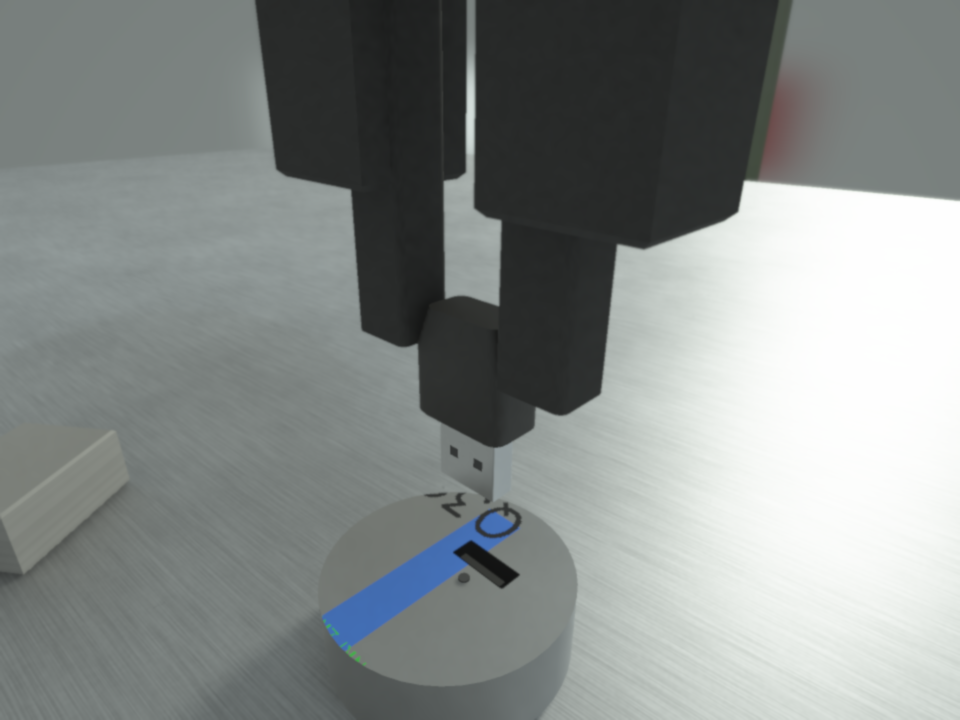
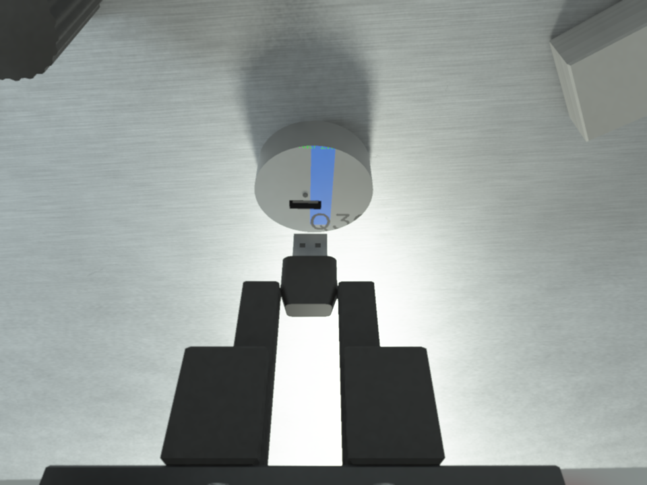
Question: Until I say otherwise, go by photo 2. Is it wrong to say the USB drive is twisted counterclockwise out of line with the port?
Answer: No
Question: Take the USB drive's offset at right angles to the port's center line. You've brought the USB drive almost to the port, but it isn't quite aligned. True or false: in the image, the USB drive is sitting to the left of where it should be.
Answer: False
